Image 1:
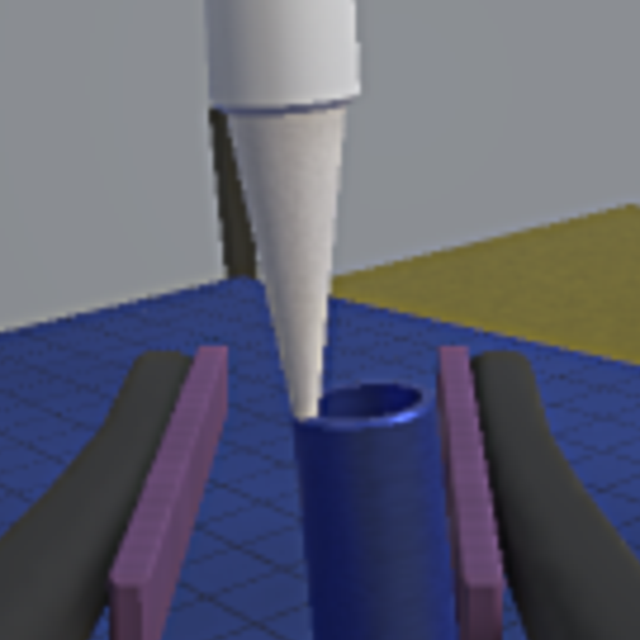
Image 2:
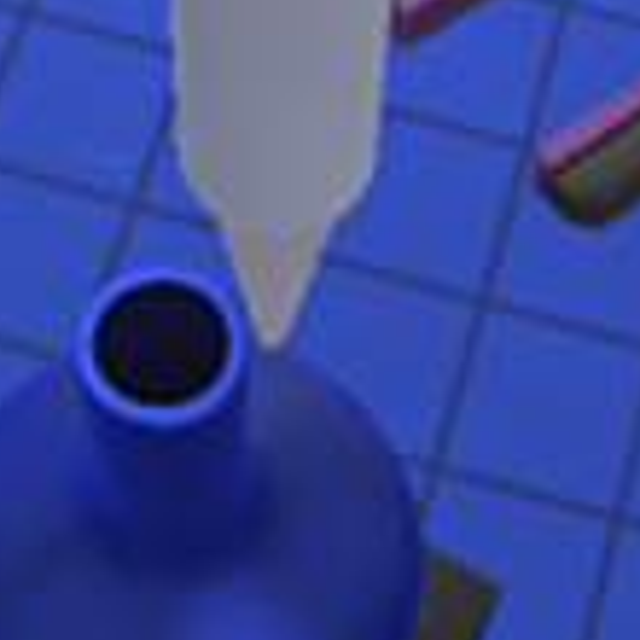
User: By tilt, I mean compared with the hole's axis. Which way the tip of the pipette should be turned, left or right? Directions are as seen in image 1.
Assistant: It should be turned to the right.
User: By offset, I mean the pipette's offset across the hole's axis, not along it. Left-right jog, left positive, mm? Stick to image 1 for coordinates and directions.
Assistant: -5.9 mm
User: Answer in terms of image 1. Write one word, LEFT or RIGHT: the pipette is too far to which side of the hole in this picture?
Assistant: LEFT
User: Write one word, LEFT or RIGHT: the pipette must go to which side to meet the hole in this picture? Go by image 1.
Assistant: RIGHT
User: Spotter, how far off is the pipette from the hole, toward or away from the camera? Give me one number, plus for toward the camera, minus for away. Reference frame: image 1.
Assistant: +7.6 mm
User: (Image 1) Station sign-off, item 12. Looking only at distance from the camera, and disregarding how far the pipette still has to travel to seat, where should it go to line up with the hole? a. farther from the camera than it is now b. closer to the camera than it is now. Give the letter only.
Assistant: a
